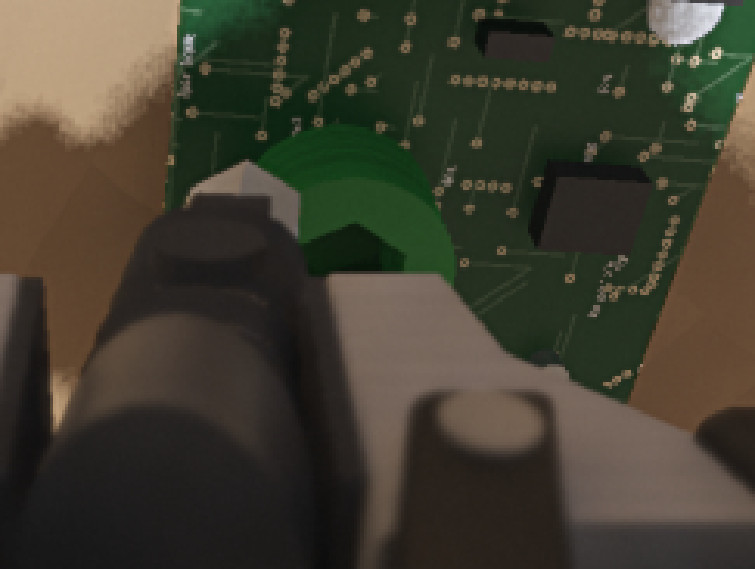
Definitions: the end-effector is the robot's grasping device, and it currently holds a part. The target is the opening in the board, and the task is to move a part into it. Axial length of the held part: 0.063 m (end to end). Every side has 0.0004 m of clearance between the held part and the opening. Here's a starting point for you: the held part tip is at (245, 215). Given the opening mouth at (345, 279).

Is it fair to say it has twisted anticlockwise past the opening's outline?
Yes

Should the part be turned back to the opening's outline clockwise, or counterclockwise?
clockwise

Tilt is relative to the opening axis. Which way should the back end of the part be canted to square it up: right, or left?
It should be canted right.

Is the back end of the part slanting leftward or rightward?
It slants leftward.

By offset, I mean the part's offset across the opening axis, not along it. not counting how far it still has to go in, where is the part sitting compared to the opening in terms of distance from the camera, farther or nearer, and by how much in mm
nearer, 9.6 mm

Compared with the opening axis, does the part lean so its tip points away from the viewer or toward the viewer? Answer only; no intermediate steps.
Away

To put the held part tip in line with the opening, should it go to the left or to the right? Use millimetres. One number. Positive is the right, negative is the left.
8.8

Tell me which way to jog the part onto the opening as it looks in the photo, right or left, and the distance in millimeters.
Right, 8.8 millimeters

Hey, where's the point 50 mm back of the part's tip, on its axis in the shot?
(187, 493)

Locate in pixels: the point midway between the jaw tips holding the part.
(173, 417)

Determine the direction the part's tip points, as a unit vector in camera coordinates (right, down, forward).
[0.12, -0.47, 0.87]

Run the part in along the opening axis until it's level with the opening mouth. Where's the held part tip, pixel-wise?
(245, 211)
